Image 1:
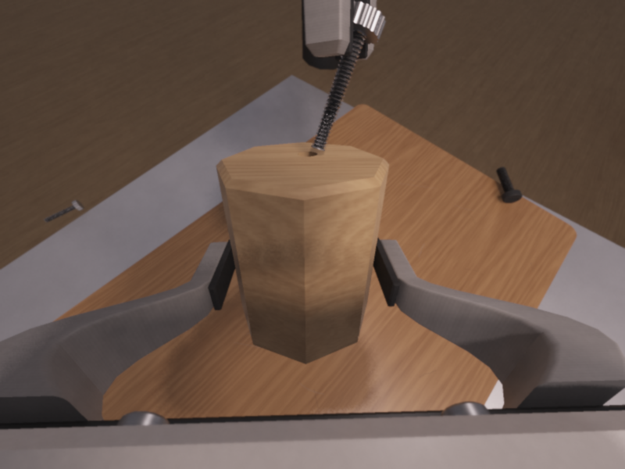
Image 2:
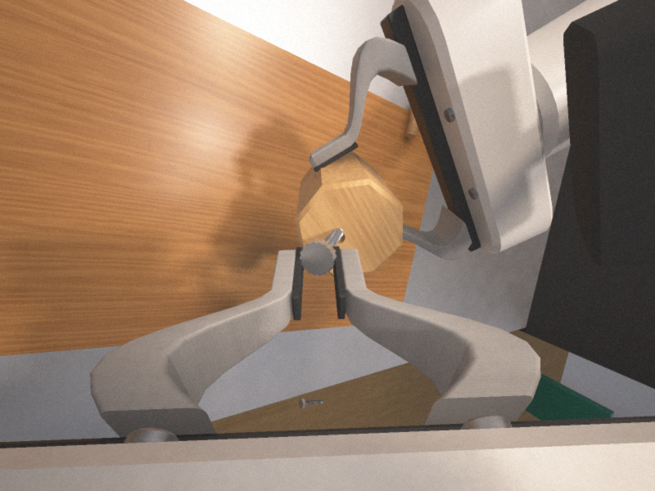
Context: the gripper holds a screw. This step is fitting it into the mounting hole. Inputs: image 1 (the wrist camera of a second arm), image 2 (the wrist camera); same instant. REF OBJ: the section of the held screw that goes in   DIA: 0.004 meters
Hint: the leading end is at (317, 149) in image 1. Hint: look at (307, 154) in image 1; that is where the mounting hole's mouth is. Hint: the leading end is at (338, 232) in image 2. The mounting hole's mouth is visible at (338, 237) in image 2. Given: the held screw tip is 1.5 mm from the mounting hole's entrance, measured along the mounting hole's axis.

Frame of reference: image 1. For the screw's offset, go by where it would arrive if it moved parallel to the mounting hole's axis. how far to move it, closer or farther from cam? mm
farther, 1.3 mm
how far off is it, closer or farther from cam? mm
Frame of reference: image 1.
closer, 1.3 mm
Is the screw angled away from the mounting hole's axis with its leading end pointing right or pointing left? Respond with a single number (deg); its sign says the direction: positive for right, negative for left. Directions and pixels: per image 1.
-19.4
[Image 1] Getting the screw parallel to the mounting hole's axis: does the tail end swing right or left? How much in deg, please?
left, 19.4°
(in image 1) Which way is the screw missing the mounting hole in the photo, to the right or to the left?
It's missing it to the right.
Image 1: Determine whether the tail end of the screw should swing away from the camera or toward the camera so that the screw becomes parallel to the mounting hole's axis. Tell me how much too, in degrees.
toward, 8.6°
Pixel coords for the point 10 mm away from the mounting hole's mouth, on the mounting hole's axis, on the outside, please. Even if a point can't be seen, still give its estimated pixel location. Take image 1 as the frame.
(307, 112)
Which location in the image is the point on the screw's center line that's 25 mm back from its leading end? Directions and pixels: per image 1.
(356, 37)
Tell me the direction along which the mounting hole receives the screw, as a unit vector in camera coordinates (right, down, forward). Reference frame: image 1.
[0.00, 0.86, 0.50]
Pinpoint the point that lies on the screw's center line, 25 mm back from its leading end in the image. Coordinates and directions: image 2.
(320, 254)
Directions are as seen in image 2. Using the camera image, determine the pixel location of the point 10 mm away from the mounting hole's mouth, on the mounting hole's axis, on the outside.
(340, 251)
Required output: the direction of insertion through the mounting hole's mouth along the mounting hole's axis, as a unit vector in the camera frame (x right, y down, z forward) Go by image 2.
[-0.03, -0.49, 0.87]
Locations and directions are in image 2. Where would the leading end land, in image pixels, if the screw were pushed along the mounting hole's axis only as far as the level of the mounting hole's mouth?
(338, 231)
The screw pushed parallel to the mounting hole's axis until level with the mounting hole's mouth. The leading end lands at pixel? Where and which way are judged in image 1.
(317, 155)
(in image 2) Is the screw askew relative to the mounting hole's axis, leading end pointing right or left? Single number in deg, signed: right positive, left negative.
+13.7
